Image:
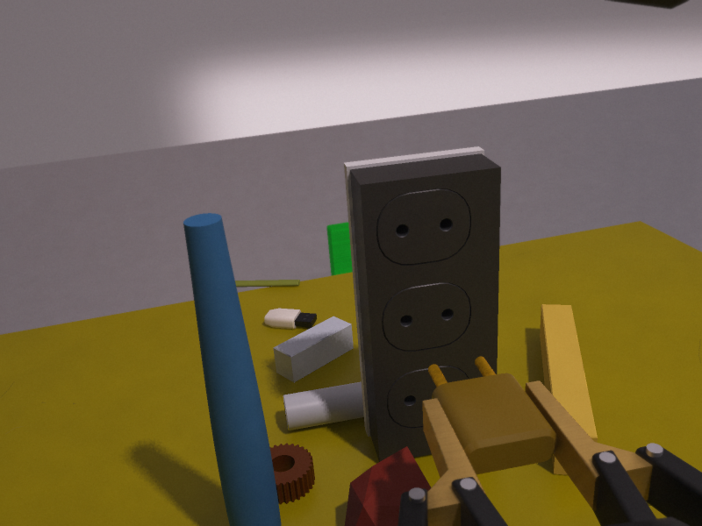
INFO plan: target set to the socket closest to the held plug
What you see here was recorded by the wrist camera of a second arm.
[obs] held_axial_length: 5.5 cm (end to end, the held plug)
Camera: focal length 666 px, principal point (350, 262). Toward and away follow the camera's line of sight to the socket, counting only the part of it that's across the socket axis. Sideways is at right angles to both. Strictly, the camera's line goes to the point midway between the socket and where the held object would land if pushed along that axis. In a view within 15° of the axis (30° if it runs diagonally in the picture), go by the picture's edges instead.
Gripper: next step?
It's lined up and straight, so guide it straight in.
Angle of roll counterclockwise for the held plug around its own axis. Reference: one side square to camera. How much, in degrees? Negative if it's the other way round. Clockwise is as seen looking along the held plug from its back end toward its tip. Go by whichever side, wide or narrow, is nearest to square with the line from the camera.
-26
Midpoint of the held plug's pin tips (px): (456, 364)
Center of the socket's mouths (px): (427, 317)
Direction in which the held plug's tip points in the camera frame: [-0.18, -0.39, 0.90]
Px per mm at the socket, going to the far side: 1.9
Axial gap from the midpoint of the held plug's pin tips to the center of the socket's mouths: 39.6 mm
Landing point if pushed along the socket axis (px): (427, 317)
